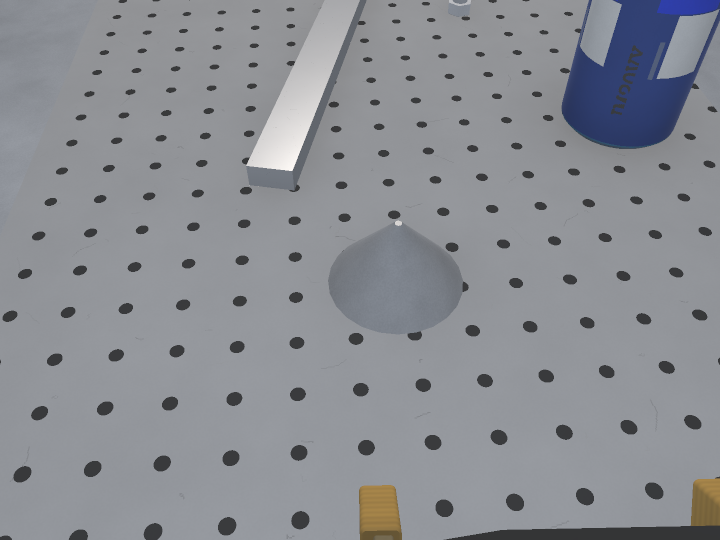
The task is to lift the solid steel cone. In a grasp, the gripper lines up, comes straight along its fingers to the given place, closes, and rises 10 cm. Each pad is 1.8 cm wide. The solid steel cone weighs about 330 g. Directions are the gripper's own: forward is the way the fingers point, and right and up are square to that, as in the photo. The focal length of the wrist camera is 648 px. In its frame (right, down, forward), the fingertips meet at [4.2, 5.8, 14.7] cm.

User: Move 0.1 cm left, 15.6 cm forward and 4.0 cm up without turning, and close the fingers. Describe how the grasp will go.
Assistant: A finger hits the solid steel cone on the way in.

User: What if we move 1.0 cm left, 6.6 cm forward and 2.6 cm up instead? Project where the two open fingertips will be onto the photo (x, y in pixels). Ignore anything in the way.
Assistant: [351, 344] and [558, 340]

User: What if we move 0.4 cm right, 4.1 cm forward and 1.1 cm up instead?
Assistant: [402, 417] and [634, 413]

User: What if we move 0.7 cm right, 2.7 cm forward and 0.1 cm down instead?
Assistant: [416, 475] and [665, 471]

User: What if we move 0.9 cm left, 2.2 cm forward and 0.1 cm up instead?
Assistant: [356, 480] and [612, 475]

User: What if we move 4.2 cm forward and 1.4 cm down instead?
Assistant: [387, 496] and [613, 491]
